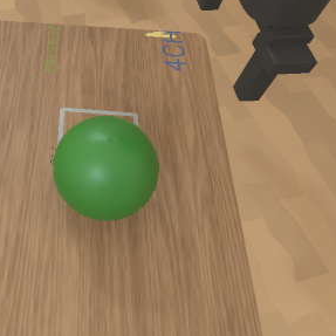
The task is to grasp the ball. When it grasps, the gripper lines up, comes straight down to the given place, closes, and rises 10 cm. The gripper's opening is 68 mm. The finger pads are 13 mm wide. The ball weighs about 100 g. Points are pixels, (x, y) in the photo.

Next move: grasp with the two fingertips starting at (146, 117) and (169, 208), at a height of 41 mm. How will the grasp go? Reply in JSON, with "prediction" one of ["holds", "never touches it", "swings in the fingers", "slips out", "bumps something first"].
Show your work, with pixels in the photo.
Way in: clear.
The fingers overlap it by 15 mm from their tips.
They meet a corner or a slope.
That's too steep for friction to hold.
Answer: {"prediction": "slips out"}
